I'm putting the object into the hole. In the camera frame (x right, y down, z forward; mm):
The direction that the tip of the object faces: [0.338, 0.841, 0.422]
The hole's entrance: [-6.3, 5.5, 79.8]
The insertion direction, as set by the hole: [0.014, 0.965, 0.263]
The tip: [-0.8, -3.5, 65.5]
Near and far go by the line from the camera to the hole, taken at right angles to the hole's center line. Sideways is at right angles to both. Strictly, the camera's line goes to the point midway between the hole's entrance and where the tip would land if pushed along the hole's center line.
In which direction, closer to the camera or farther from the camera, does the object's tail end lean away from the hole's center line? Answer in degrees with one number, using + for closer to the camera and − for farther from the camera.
10
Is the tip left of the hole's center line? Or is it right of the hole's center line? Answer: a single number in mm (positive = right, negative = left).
5.0
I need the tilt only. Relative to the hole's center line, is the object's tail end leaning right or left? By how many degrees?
Left, 20°
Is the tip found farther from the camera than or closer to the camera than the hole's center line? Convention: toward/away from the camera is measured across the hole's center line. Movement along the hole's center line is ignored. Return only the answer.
Closer
